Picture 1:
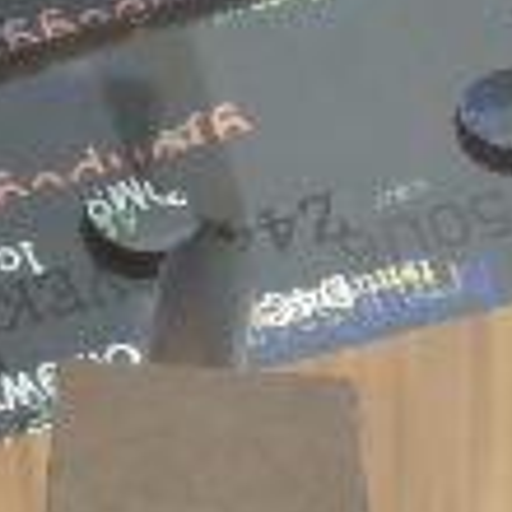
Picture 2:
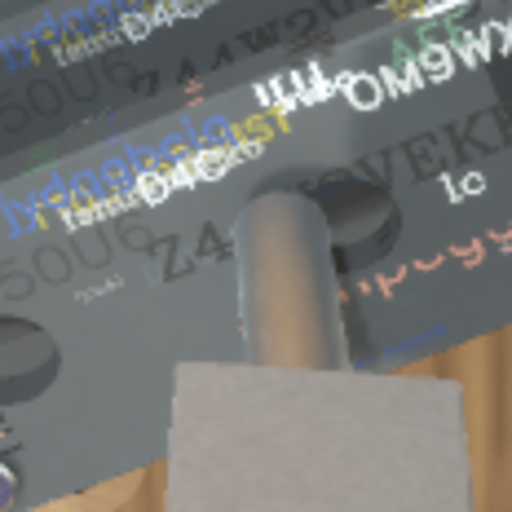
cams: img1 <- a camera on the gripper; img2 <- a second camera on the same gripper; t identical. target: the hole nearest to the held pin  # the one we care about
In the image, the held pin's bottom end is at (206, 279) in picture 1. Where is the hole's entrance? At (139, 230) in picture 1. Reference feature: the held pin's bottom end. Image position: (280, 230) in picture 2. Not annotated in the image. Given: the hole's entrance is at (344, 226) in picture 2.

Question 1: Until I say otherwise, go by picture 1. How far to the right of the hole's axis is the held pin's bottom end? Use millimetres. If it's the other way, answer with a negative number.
5.7
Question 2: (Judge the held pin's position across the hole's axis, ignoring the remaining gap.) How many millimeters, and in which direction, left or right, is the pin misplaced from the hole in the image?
5.7 mm, right
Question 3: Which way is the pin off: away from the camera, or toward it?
away
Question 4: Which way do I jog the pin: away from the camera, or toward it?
toward
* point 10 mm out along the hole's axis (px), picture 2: (360, 299)
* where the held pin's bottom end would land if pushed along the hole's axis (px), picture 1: (210, 257)
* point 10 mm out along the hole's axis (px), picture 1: (122, 305)
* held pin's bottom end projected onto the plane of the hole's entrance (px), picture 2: (276, 209)
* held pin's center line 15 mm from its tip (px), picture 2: (296, 354)
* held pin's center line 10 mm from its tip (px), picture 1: (195, 350)
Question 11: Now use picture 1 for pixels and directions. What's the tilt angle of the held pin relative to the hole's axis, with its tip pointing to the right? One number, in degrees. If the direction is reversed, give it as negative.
0
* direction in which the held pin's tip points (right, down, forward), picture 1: [0.09, -0.53, 0.85]
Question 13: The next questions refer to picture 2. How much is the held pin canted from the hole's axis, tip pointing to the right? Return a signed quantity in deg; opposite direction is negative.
2
